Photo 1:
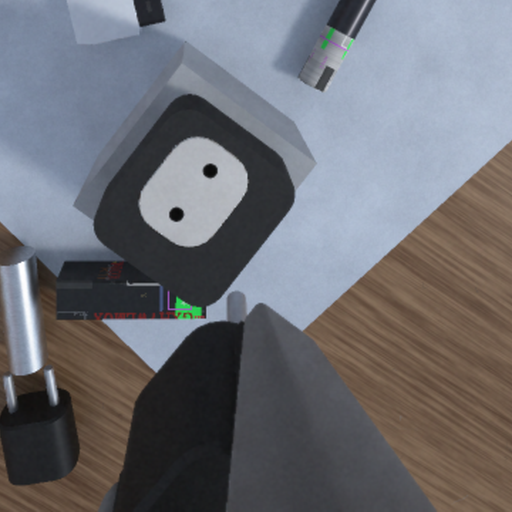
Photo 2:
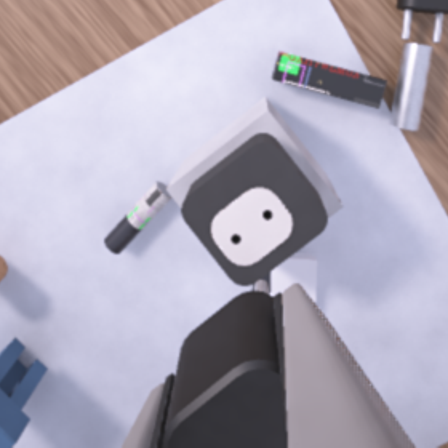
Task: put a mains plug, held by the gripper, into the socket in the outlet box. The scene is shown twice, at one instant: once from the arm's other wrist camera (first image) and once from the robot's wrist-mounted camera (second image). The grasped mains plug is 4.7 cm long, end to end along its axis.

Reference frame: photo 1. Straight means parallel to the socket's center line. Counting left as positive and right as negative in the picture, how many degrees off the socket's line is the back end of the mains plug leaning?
2°

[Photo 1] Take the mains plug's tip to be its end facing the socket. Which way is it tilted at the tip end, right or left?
right

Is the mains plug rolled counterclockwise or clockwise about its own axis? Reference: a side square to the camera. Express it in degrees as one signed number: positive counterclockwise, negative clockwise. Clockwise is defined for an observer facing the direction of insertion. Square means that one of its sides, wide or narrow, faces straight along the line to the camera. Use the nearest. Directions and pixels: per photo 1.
-36

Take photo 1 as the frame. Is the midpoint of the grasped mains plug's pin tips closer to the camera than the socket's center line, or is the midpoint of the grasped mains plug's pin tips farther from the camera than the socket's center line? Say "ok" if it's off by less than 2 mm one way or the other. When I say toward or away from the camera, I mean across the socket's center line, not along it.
farther

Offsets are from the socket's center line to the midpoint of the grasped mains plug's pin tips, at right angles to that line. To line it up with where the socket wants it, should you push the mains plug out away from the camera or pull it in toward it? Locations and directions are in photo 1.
Pull in

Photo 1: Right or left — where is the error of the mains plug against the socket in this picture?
Right

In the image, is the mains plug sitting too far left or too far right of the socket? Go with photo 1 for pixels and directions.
Right

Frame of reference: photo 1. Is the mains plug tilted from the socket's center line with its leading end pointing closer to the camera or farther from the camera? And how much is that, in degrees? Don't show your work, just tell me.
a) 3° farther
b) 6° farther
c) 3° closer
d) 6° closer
c

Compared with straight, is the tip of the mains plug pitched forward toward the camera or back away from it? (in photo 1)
The tip is pitched forward toward the camera.

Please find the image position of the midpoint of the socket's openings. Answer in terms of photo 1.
(193, 192)

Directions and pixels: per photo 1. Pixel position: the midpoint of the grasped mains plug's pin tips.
(210, 329)

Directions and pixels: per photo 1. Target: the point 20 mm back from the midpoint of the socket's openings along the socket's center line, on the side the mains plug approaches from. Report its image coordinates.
(192, 219)

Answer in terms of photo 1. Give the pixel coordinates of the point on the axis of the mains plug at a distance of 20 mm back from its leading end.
(208, 399)

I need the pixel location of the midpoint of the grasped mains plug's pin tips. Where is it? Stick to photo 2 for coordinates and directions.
(237, 305)

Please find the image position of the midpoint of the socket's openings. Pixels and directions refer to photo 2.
(251, 227)

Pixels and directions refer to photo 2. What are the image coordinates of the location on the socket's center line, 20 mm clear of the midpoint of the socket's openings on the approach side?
(251, 247)

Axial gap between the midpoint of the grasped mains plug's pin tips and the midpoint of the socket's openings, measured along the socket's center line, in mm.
67 mm

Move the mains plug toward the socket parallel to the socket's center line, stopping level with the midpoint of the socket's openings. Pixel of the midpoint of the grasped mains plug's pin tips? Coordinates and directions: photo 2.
(243, 217)

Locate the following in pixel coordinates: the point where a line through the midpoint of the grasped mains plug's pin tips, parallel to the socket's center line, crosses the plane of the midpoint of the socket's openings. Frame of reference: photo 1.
(207, 203)

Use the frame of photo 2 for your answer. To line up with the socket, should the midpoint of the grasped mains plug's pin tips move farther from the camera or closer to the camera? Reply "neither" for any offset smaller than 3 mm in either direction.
farther

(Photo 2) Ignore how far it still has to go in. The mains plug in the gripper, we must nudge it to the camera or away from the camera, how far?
Away from the camera, 5 mm.
